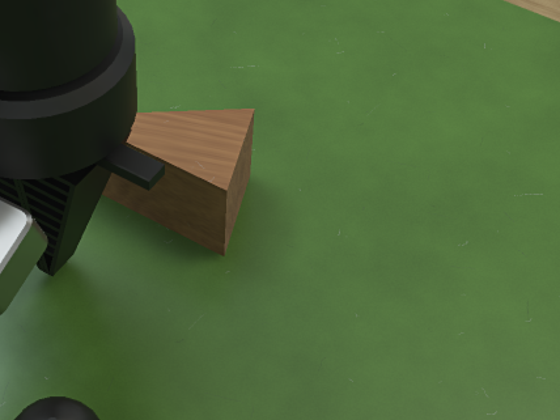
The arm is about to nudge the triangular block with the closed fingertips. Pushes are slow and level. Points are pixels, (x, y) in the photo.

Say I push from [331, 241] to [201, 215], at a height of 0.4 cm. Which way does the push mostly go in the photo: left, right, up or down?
left

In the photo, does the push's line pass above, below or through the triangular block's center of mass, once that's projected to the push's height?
Below it

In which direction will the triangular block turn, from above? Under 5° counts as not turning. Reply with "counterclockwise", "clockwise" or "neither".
clockwise
